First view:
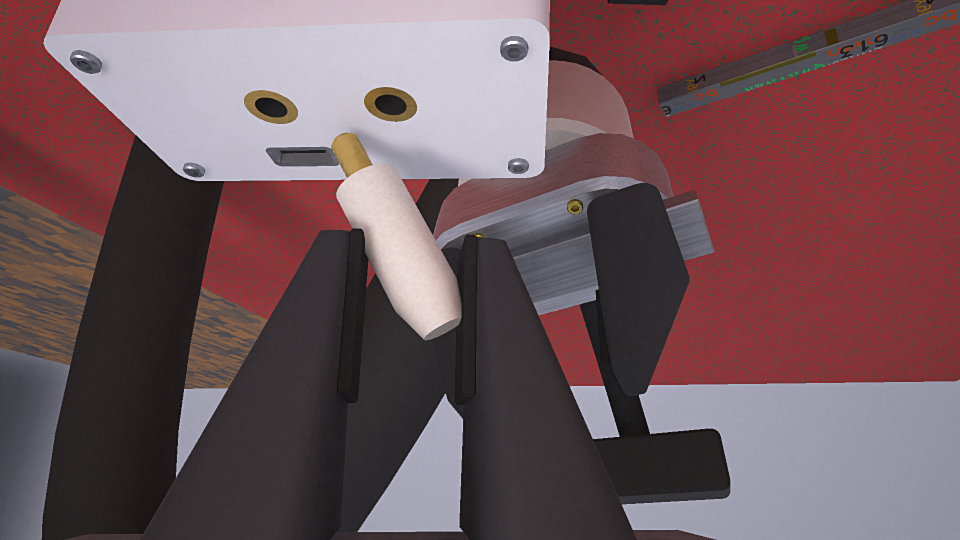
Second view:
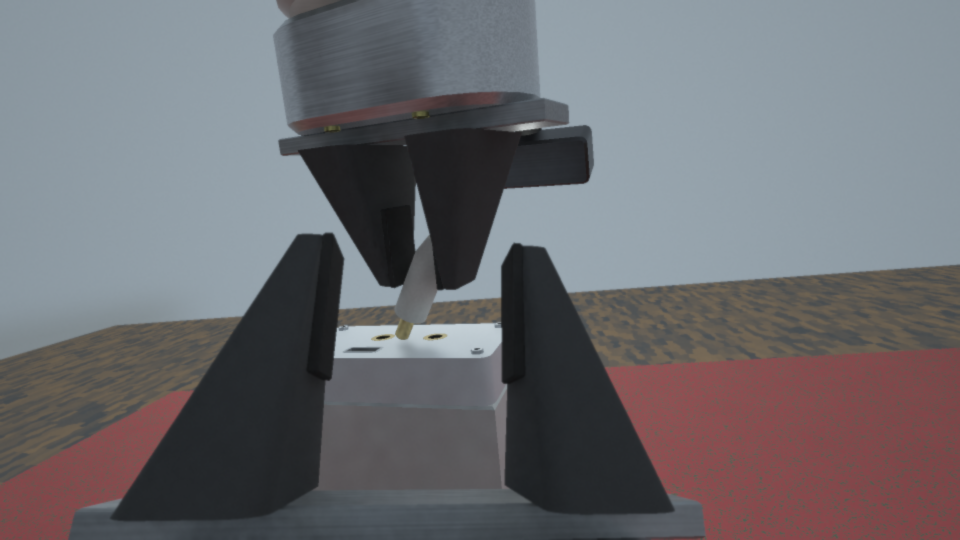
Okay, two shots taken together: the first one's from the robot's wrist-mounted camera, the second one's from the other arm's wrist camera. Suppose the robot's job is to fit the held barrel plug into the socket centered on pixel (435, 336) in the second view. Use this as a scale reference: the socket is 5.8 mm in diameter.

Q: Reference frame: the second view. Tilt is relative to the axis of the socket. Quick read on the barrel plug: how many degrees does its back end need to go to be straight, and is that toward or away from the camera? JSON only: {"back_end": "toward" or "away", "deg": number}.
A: {"back_end": "away", "deg": 21}
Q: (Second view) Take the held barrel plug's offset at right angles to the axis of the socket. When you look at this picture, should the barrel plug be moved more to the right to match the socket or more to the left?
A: right
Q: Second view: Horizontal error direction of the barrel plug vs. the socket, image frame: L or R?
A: L
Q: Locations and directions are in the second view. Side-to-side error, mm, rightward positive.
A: -13.0 mm
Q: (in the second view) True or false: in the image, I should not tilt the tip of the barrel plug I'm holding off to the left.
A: True
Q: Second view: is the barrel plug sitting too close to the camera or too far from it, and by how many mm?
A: too close to the camera, 1.9 mm
